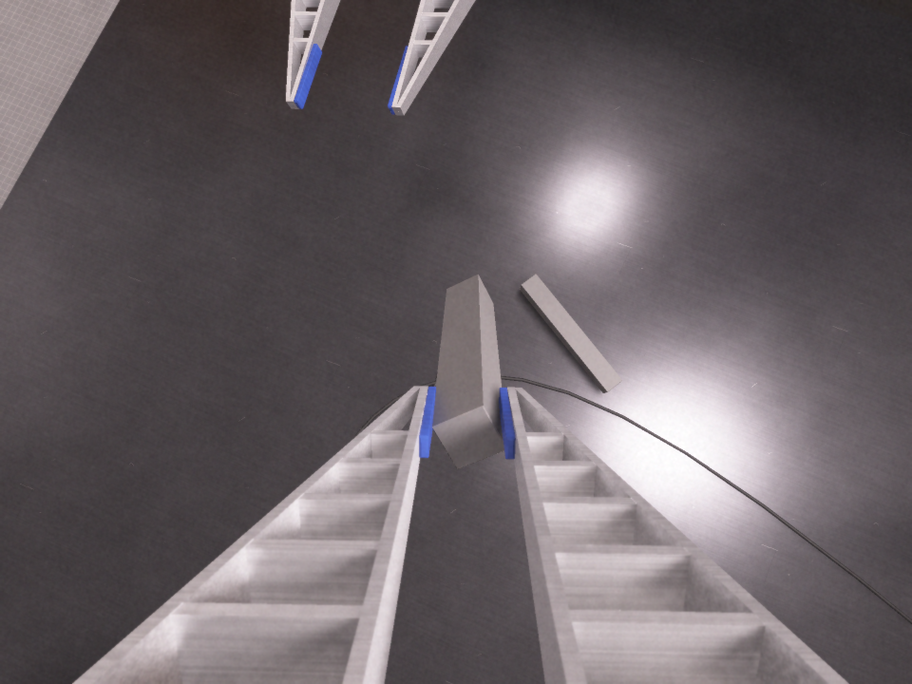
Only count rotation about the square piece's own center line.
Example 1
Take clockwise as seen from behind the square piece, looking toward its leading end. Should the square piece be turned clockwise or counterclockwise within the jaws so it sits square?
Clockwise

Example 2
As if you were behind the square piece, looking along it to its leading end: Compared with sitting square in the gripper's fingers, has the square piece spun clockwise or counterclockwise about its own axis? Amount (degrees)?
Counterclockwise, 27°
